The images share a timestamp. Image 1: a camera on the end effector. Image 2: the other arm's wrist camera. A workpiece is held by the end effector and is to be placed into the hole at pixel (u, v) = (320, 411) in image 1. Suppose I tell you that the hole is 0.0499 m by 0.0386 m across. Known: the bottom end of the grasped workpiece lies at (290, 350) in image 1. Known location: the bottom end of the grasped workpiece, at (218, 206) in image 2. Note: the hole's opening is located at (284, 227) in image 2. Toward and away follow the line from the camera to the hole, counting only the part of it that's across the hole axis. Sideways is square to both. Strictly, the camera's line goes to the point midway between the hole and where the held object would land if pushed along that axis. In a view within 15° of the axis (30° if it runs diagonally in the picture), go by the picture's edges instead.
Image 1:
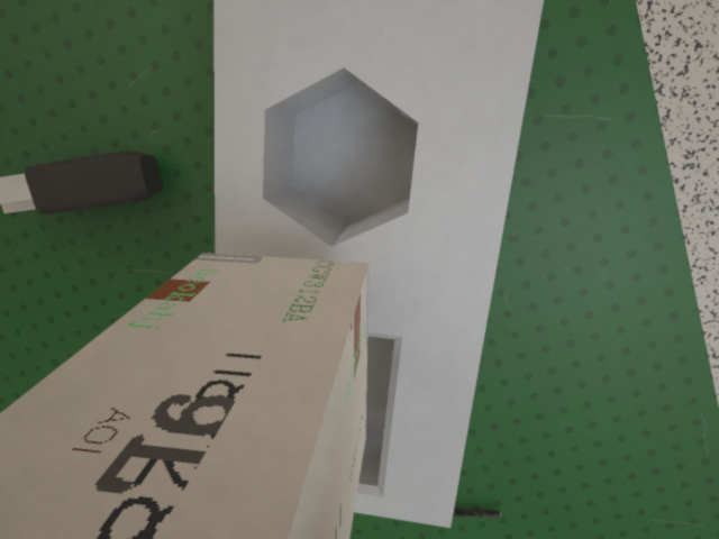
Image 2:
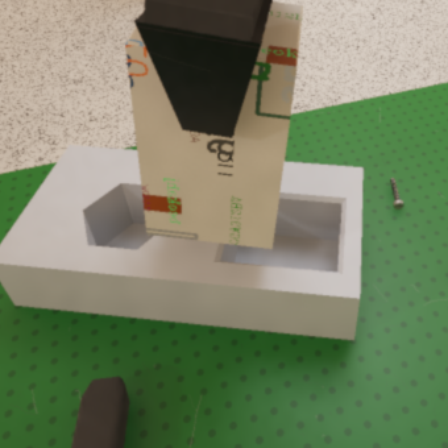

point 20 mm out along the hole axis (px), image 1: (304, 456)
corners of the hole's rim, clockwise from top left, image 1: (258, 325), (394, 342), (377, 491), (254, 471)
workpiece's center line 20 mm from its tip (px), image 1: (264, 403)
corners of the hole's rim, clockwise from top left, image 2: (238, 191), (342, 200), (338, 269), (219, 258)
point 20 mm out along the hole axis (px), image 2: (283, 196)
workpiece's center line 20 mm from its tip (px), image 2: (219, 173)
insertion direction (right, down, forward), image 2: [-0.01, 0.77, 0.64]
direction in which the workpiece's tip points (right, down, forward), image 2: [-0.12, 0.76, 0.64]
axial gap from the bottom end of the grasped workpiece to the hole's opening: 16.7 mm
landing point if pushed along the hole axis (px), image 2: (221, 232)
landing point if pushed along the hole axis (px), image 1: (306, 324)
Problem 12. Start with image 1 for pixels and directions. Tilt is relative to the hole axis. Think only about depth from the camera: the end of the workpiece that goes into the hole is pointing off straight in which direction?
Toward the camera
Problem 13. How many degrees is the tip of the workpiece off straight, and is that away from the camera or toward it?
6°, toward the camera
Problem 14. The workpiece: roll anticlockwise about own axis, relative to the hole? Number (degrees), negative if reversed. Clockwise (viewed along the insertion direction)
3
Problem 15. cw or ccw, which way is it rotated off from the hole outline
ccw
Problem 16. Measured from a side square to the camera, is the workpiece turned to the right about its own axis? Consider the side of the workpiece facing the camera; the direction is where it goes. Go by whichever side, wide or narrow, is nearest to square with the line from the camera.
no
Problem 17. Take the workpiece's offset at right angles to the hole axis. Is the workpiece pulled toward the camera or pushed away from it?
pulled
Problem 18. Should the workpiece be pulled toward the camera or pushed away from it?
pushed
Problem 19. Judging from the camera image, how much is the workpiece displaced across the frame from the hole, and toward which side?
13.8 mm toward the left
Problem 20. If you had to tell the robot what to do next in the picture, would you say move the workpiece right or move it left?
I'd say move it right.
